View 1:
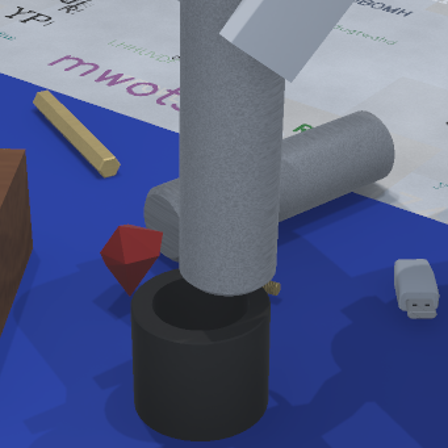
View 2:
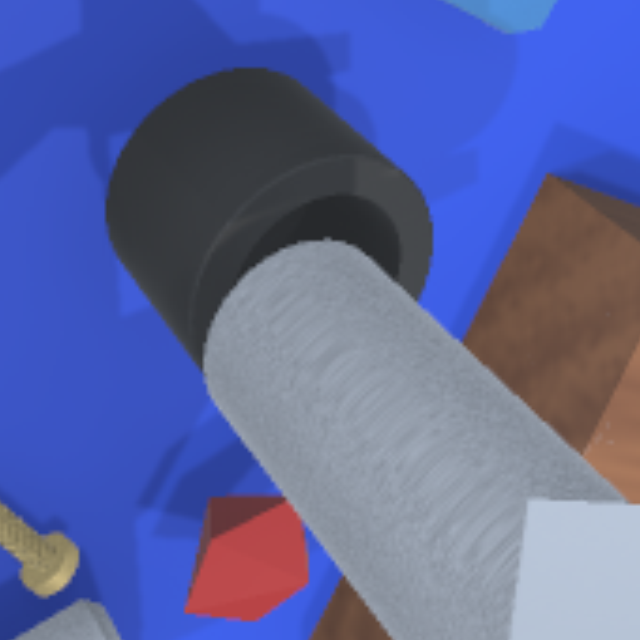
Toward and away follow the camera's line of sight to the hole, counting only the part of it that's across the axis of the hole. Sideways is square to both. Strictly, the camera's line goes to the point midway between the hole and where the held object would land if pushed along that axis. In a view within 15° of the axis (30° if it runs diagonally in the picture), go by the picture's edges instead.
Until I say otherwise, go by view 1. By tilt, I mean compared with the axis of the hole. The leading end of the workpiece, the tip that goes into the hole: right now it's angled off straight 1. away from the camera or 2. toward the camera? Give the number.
1

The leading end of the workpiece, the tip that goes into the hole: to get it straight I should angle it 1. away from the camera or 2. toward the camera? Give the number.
2

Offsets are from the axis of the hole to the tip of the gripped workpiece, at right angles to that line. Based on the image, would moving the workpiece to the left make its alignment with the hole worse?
No

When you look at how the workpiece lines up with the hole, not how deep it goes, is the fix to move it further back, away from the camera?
No

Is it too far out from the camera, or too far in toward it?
Too far out from the camera, 3.0 mm.
